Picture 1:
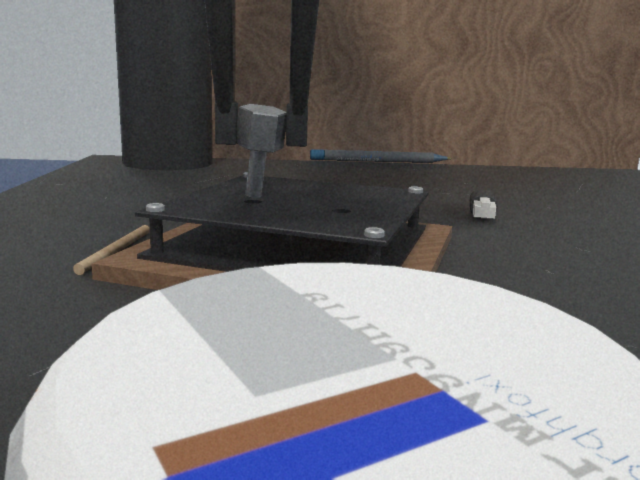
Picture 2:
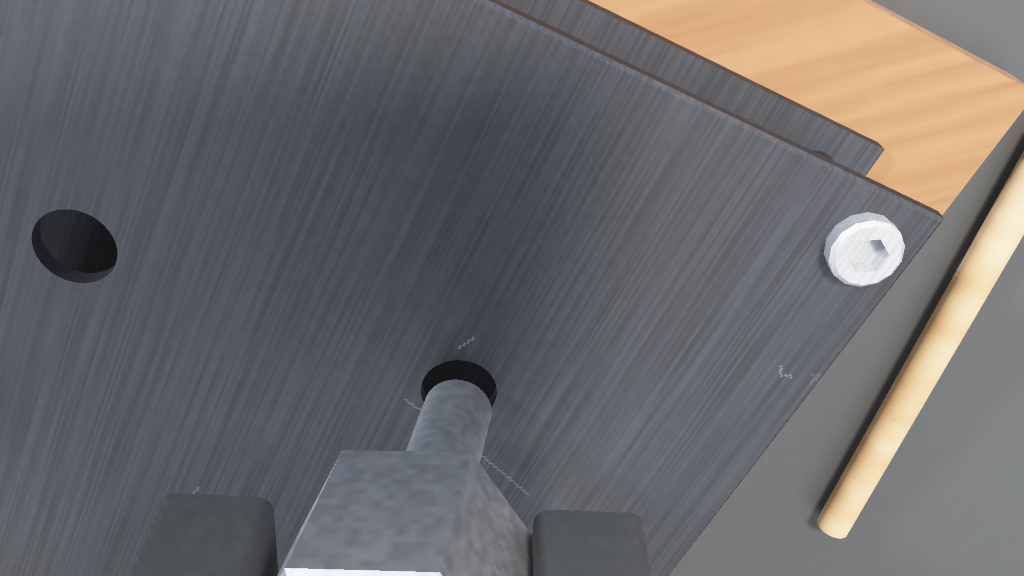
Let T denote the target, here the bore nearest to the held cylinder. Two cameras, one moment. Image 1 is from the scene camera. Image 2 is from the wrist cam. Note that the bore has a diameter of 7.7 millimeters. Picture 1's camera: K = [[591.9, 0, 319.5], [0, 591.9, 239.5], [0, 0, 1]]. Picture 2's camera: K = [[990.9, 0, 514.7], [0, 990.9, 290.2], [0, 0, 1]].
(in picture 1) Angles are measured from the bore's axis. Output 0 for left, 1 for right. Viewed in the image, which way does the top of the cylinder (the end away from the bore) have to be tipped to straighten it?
0

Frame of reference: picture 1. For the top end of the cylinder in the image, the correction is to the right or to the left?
left

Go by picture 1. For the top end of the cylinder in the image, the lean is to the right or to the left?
right

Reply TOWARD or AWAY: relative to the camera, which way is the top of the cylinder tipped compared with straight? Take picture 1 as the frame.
TOWARD
